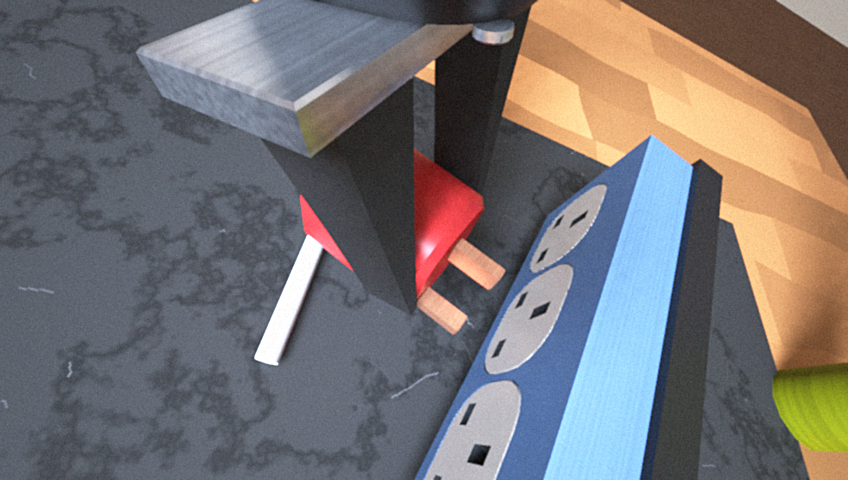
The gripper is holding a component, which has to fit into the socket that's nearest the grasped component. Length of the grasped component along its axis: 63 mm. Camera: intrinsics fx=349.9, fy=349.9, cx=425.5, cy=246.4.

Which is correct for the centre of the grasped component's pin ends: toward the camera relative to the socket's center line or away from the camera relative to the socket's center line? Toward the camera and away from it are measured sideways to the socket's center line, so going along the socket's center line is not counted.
Toward
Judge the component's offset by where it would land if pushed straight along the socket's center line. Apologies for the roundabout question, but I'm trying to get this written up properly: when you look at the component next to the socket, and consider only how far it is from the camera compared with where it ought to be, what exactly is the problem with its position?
It's too close to the camera
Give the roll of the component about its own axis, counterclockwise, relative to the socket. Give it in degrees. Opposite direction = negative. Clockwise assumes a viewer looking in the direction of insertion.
-0.2
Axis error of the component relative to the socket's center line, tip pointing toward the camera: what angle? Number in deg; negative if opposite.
9.4
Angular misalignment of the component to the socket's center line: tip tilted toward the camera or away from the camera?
Toward
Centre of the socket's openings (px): (526, 316)
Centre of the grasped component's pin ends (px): (488, 290)
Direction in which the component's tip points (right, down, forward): [0.79, 0.59, -0.14]
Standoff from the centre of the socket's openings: 17.2 mm
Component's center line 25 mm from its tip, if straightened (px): (425, 242)
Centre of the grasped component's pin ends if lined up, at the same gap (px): (485, 285)
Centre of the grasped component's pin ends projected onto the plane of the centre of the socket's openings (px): (531, 323)
